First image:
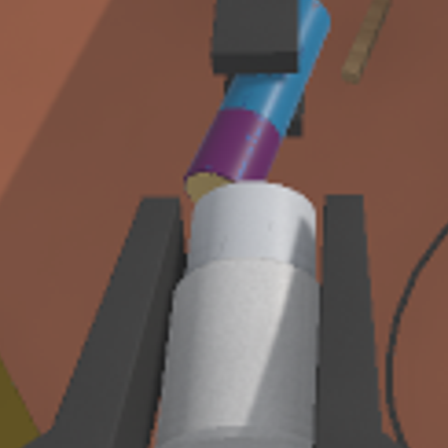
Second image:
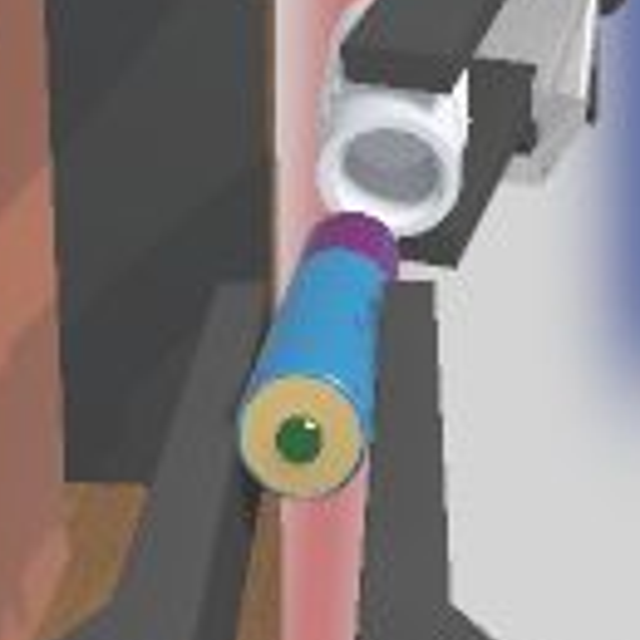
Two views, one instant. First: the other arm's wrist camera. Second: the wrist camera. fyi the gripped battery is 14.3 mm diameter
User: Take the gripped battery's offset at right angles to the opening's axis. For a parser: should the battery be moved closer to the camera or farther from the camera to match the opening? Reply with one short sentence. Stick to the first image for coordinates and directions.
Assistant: It should be moved closer to the camera.

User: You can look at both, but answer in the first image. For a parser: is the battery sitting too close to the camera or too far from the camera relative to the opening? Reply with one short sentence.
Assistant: It is too far from the camera.

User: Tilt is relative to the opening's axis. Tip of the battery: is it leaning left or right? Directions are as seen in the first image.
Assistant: Left.

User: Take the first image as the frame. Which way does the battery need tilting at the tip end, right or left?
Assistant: Right

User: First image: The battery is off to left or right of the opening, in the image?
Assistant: Left
